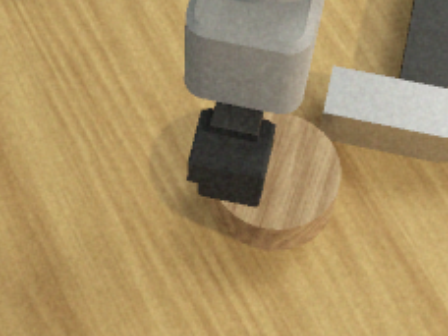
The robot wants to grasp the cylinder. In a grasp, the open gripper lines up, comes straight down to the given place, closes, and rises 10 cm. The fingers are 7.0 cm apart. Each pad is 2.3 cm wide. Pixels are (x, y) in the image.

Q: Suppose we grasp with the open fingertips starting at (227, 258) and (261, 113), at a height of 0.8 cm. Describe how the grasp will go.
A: It's held firmly, and lifts cleanly.
